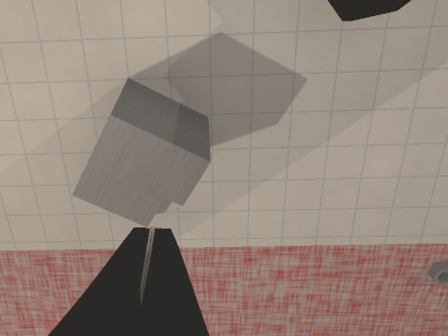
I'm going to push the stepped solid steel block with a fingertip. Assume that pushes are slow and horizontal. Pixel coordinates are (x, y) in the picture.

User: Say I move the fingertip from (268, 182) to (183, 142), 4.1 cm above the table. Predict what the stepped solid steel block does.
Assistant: It slides, and turns counterclockwise by about 20° (seen from above).
